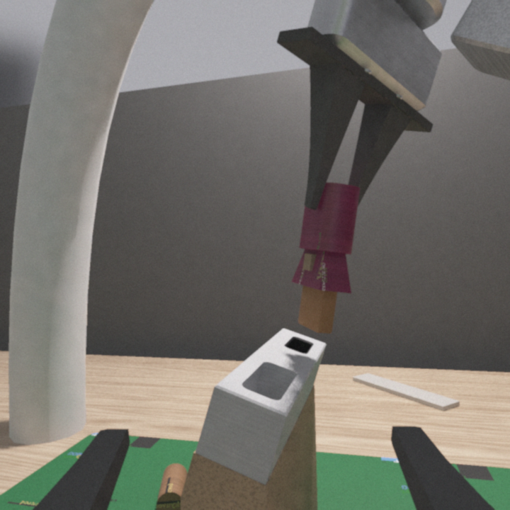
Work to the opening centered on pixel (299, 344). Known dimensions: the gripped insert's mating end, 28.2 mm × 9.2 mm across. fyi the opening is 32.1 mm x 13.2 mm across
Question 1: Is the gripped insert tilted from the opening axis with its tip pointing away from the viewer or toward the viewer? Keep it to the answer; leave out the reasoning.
toward
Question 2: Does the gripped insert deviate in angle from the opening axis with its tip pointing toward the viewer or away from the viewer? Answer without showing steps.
toward
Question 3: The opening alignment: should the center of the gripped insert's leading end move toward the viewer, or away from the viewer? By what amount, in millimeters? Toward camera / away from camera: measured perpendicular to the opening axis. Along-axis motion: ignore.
Can't tell exactly from this view: somewhere between 20 mm away and 31 mm away. I'd look again from closer, or from another side.
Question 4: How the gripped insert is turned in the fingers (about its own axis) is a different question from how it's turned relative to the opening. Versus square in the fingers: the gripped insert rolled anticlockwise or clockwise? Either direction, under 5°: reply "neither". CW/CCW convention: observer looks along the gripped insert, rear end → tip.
clockwise
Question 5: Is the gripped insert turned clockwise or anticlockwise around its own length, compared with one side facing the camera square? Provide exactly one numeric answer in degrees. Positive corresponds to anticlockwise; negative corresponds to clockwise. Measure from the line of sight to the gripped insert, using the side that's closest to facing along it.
26.5
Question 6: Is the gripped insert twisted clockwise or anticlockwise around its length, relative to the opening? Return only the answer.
anticlockwise
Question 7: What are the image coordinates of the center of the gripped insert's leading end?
(314, 328)
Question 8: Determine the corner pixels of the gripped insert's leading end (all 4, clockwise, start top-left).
(298, 323), (311, 324), (331, 333), (317, 332)
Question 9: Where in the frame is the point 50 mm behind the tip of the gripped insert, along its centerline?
(325, 242)
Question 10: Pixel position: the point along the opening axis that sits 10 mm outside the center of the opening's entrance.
(304, 330)
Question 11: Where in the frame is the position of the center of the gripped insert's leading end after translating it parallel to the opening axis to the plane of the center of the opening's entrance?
(304, 358)
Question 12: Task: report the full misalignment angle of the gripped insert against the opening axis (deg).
9.8°
